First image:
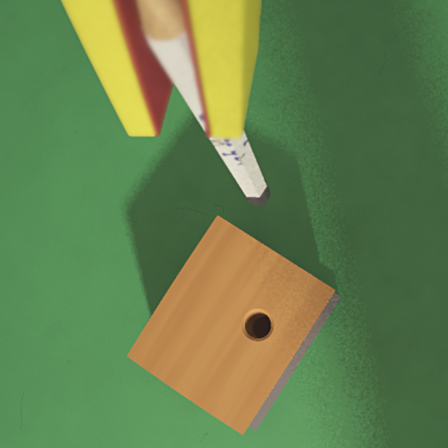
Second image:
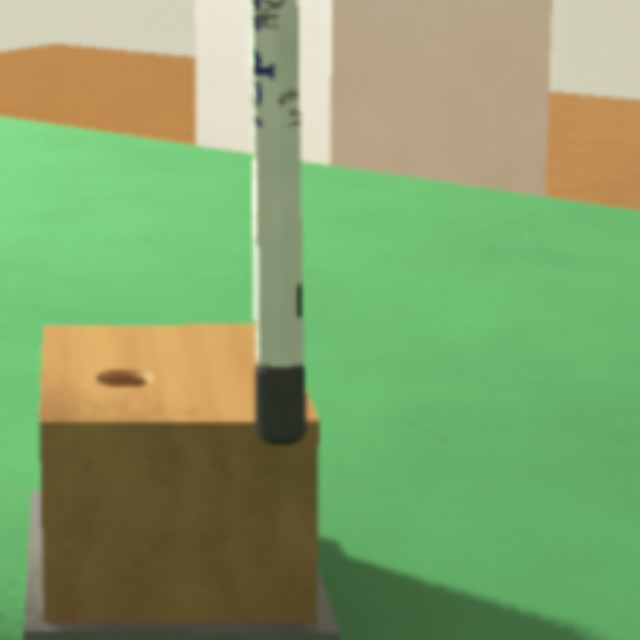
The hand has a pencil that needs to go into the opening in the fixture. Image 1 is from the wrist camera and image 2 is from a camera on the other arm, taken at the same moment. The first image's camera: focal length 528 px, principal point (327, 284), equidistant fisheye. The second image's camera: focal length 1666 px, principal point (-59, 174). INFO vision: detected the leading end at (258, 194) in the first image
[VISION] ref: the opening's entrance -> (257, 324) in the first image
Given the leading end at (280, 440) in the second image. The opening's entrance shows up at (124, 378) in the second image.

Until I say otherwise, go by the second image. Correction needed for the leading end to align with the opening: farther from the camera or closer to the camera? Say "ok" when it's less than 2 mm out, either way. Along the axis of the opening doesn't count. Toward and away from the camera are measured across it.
Farther
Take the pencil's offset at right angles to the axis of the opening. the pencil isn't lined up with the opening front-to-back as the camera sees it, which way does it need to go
back, away from the camera
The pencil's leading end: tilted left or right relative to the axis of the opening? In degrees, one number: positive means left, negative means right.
-1
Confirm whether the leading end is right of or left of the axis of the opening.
Right
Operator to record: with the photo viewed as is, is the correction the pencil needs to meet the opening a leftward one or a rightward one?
Leftward
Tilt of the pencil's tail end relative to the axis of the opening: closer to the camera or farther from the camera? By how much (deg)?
4° farther
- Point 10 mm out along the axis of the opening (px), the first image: (254, 323)
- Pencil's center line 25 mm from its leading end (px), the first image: (247, 173)
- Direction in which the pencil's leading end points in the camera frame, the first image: [-0.02, 0.04, 1.00]
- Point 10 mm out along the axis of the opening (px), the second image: (124, 317)
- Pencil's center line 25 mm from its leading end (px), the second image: (278, 263)
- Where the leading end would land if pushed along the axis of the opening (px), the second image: (280, 449)
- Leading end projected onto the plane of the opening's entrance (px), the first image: (258, 195)
